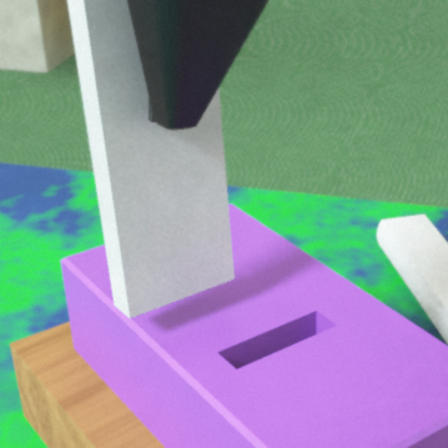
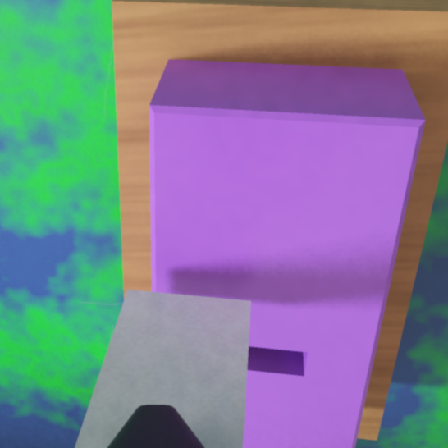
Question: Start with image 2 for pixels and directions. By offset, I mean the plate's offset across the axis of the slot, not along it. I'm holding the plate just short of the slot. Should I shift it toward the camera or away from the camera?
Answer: I should shift it away from the camera.
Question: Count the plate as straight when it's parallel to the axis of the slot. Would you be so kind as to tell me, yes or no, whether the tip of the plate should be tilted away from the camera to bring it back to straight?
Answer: No
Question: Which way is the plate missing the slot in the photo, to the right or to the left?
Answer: It's missing it to the left.
